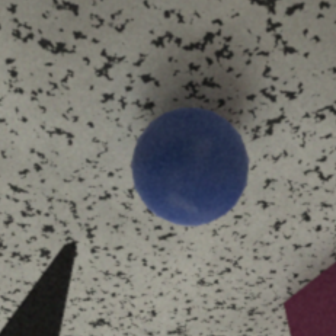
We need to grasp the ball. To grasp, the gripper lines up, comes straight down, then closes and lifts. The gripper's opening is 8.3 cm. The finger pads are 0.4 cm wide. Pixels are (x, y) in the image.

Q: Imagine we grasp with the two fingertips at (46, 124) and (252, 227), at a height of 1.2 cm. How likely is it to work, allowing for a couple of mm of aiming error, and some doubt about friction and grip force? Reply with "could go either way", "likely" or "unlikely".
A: unlikely
